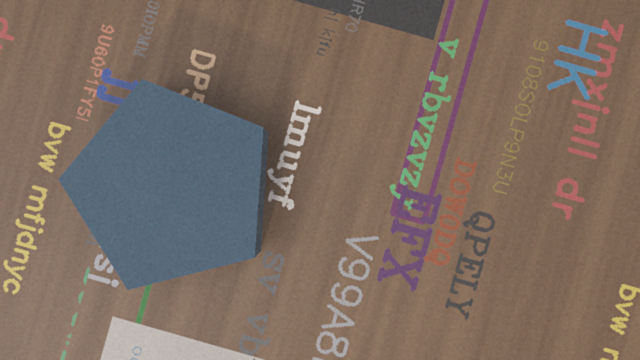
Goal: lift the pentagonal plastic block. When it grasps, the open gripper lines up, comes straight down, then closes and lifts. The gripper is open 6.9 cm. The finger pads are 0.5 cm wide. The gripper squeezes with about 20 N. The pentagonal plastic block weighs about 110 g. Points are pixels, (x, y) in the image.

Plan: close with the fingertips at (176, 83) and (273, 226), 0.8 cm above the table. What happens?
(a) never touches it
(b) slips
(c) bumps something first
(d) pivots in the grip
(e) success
b
